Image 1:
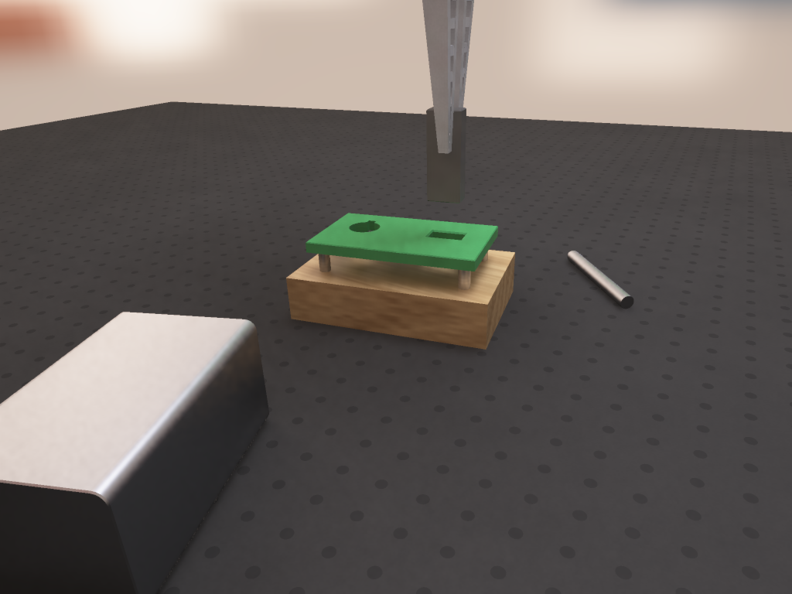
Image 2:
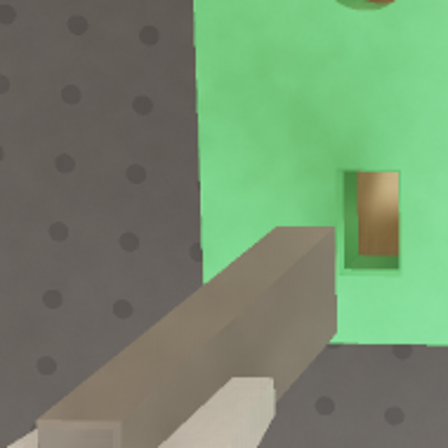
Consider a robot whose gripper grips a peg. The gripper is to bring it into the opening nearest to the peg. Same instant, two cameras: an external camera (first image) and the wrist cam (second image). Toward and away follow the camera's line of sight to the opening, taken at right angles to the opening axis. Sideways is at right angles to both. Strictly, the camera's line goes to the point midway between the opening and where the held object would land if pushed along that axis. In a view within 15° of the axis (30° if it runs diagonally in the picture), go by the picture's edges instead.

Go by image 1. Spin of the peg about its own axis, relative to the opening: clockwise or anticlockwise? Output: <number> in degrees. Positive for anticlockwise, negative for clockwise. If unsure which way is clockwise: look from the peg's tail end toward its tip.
0
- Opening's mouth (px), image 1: (446, 234)
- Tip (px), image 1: (446, 200)
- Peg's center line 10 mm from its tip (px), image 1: (446, 176)
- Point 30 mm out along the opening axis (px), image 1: (446, 166)
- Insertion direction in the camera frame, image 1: [0.03, 0.90, 0.43]
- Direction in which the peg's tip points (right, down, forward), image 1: [0.03, 0.90, 0.43]
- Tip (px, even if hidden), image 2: (309, 277)
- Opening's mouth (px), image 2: (369, 222)
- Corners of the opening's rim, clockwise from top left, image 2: (340, 173), (396, 173), (398, 272), (342, 271)
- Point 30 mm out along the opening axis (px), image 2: (242, 345)
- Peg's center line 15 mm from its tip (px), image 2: (236, 347)
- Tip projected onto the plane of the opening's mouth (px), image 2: (367, 221)
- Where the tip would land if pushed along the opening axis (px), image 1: (445, 235)
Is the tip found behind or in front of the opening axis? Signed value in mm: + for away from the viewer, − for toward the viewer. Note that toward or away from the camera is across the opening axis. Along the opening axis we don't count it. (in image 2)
0.1
